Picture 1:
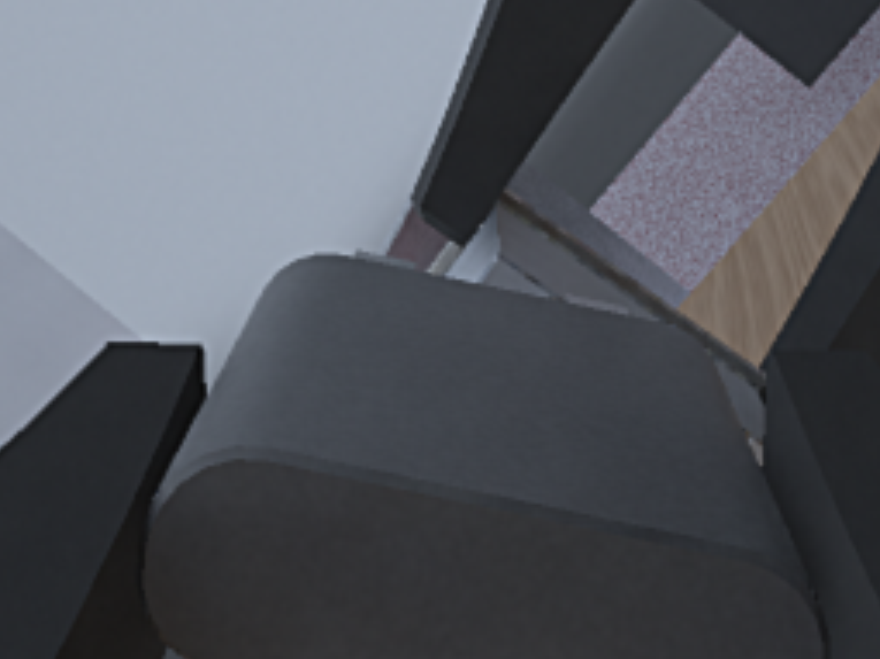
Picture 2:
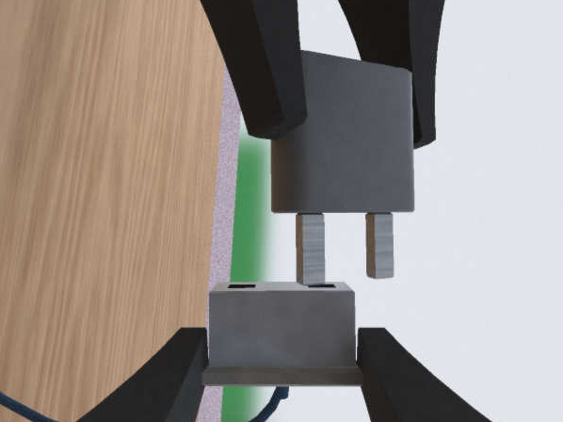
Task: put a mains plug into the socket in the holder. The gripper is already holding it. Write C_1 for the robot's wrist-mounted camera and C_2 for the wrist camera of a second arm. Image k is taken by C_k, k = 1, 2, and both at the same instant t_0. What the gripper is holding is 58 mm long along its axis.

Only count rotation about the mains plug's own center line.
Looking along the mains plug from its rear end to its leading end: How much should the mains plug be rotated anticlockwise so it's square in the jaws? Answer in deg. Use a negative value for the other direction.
11
